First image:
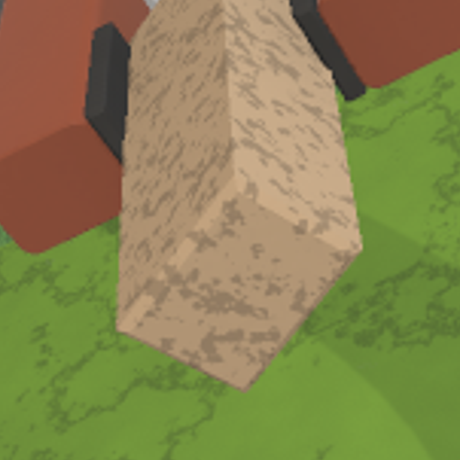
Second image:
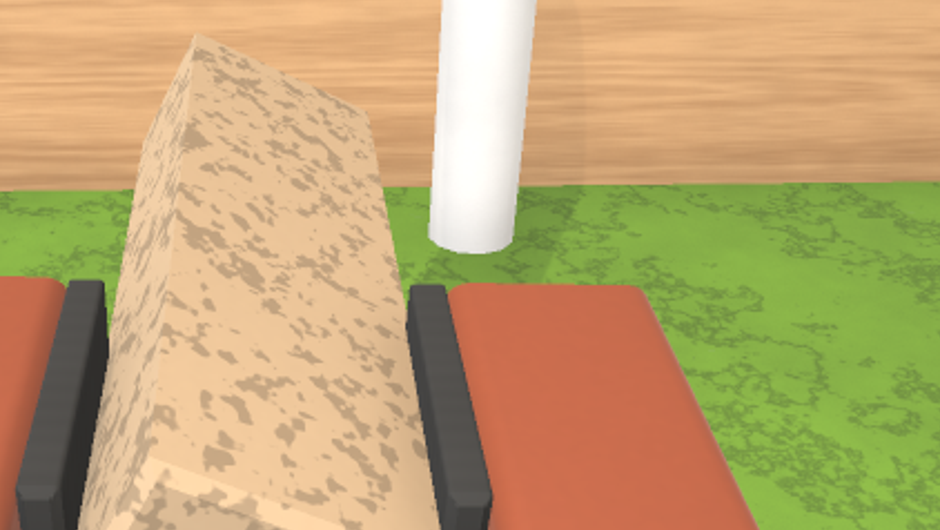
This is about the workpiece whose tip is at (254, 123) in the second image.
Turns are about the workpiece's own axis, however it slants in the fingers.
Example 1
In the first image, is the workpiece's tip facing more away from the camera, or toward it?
Toward

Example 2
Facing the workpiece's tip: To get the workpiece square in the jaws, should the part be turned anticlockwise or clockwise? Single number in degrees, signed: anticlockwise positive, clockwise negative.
-26

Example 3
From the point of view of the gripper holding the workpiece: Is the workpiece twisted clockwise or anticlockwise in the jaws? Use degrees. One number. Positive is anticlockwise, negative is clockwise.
-26

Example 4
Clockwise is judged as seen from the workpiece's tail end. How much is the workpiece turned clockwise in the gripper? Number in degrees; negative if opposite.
26

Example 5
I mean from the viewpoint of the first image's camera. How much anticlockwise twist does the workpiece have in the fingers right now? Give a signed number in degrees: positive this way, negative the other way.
26
